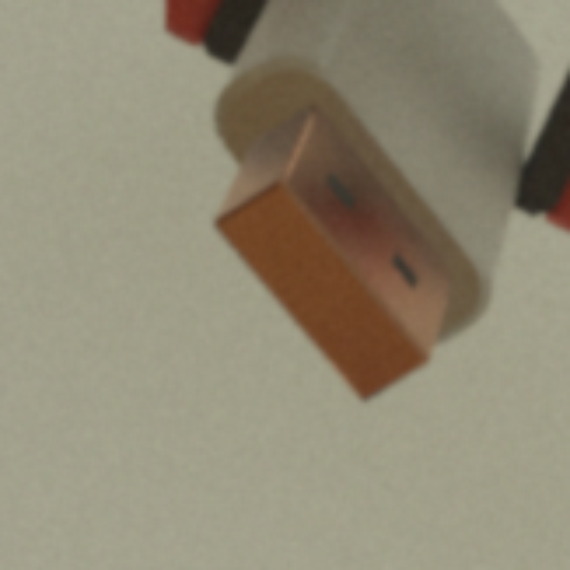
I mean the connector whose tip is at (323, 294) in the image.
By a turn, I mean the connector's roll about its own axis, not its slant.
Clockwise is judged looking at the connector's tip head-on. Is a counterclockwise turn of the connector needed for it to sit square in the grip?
yes
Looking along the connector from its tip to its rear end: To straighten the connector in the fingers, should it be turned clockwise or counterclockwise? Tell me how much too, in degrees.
28° counterclockwise
